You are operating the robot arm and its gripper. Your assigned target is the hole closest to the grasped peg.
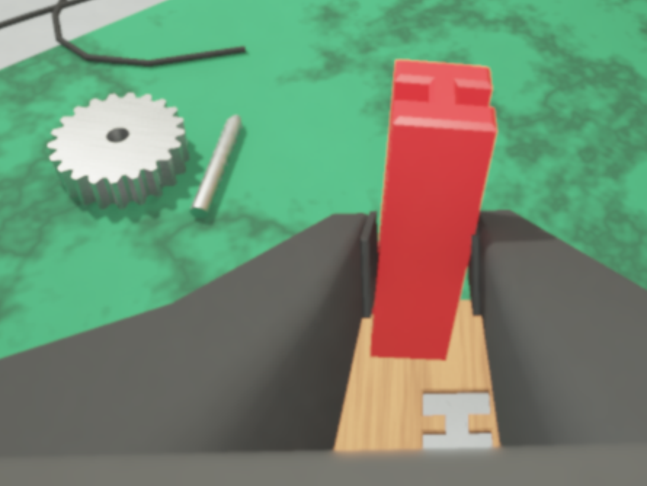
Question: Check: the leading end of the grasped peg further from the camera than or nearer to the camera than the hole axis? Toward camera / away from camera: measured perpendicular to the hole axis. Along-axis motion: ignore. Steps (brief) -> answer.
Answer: Leading end at [408, 328], hole at [457, 422]
Gap along the axis ≈ 27.3 mm
Pushed straight in, it lands at [414, 403]
Its miss has a component of 20.3 px further from the camera
Scale that way ≈ 5.01 px/mm
Offset = 20.3 / 5.01 = 4.1 mm
=> Further

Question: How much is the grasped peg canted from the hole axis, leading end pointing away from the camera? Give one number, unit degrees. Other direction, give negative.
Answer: -2

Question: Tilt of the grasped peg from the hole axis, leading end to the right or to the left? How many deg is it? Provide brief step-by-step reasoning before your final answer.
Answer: Leading end at [408, 328]
50 mm back along its center line: [442, 103]
If it were straight, that would be at [391, 111]
The difference has a component of 51.3 px to the right
At about 7.97 px/mm, that's 51.3 / 7.97 = 6.4 mm
Its back end leans asin(6.4 / 50) = 7° that way, so its leading end points to the left
=> Left, 7°

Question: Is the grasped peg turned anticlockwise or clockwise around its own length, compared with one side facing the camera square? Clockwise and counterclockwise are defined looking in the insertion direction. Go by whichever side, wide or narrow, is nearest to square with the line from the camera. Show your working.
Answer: Across its leading end, its midline runs from [375, 326] to [441, 329]
Square to the camera, that would run from [375, 323] to [440, 333]
So it's rolled about 7° anticlockwise
=> Anticlockwise
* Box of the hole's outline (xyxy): [422, 389, 493, 457]
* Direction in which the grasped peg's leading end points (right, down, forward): [-0.12, 0.75, 0.66]
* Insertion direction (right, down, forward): [0.01, 0.72, 0.69]
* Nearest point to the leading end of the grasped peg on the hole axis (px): [457, 347]
